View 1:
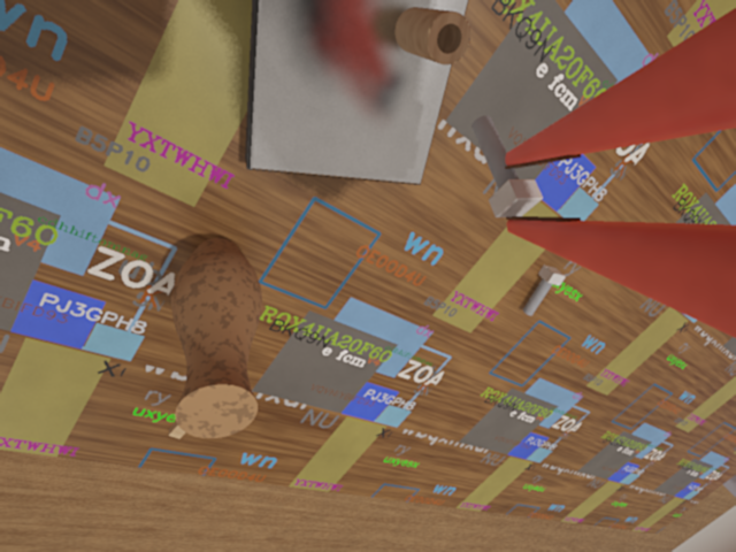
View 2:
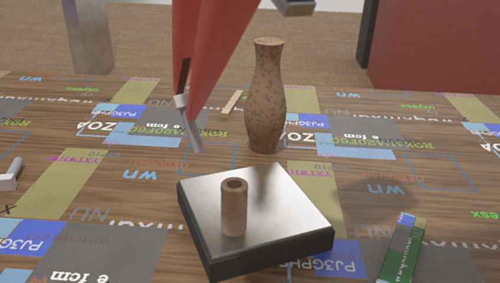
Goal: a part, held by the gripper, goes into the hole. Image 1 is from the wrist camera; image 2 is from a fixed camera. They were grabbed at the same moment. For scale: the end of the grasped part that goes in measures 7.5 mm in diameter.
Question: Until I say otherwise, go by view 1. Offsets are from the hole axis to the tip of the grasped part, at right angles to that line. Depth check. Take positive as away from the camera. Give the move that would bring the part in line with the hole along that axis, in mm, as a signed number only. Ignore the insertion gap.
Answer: -18.6
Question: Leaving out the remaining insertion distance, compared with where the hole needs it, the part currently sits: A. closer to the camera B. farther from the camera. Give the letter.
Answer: B
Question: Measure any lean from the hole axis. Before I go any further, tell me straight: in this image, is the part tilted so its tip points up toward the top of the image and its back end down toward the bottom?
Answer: Yes
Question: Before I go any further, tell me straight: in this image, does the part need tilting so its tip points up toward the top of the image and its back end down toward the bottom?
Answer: No
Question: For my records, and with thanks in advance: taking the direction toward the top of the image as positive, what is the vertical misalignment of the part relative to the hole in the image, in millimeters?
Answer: -21.5 mm
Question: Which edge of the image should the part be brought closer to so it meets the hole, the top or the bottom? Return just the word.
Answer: top
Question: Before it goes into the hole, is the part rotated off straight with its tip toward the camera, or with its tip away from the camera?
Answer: It's rotated with its tip toward the camera.
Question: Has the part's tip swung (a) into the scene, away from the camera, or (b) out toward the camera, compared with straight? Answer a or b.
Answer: b
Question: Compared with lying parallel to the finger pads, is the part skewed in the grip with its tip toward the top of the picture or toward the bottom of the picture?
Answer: up
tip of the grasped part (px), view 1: (481, 122)
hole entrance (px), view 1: (449, 38)
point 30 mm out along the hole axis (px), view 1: (492, 49)
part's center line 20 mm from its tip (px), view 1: (500, 166)
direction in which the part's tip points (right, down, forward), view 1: [-0.26, -0.90, 0.34]
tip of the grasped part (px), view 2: (199, 152)
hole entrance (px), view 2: (234, 184)
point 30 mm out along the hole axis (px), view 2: (235, 141)
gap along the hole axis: 12.2 mm
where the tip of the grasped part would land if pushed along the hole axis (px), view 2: (199, 168)
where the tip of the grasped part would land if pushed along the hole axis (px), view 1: (466, 114)
